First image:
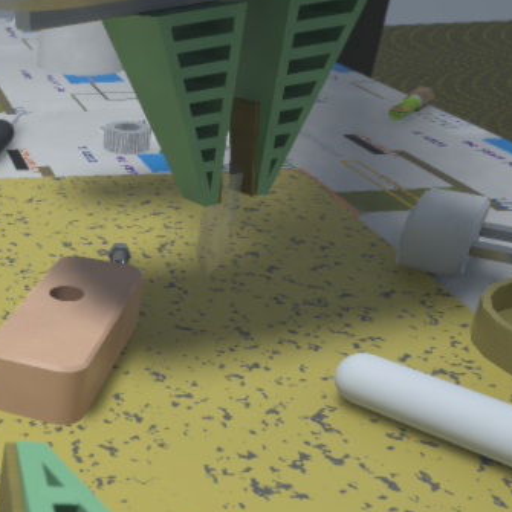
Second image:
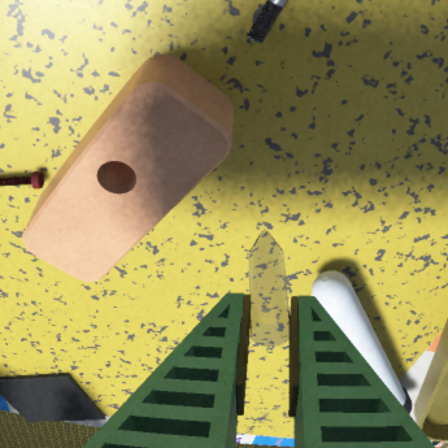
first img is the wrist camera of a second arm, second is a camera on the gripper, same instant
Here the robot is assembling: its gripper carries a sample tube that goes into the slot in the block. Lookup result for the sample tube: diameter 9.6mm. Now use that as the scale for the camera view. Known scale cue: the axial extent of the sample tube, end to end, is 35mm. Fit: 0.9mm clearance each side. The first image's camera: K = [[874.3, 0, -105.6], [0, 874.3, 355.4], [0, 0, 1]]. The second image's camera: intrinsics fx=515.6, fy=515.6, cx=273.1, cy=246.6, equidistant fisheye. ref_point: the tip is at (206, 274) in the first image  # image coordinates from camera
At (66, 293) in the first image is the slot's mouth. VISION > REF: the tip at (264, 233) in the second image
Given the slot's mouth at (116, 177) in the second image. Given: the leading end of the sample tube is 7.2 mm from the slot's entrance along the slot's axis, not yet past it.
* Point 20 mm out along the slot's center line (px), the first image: (71, 236)
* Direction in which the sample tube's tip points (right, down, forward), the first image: [0.01, 0.85, 0.52]
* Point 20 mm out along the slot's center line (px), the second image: (101, 225)
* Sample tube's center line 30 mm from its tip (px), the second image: (270, 318)
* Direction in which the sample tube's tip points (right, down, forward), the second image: [-0.05, -0.71, 0.71]
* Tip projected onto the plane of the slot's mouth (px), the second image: (264, 216)
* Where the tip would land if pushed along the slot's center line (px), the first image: (203, 294)

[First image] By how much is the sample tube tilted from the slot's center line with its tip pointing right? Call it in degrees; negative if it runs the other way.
-1
